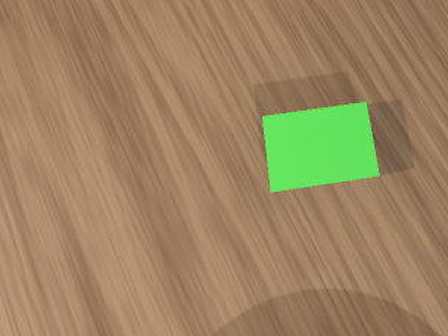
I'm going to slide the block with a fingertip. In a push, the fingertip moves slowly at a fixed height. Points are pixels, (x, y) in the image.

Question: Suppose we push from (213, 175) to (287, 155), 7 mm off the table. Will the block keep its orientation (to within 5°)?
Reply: Yes.

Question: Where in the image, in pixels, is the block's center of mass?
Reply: (319, 147)

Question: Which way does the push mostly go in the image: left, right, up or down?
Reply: right
